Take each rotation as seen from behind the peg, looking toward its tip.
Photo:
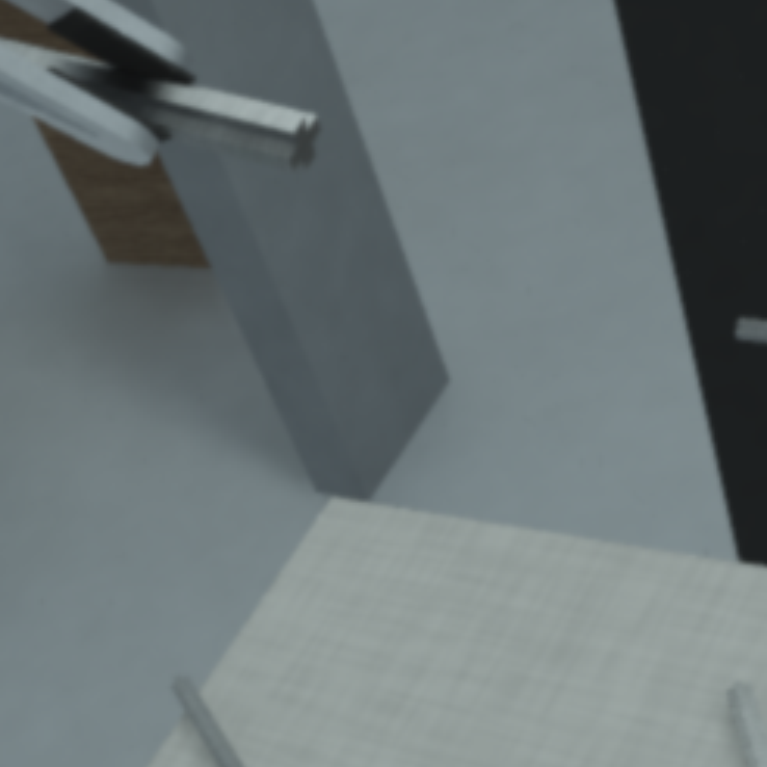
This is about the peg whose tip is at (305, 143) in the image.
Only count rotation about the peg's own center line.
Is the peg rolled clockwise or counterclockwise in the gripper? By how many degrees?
counterclockwise, 17°
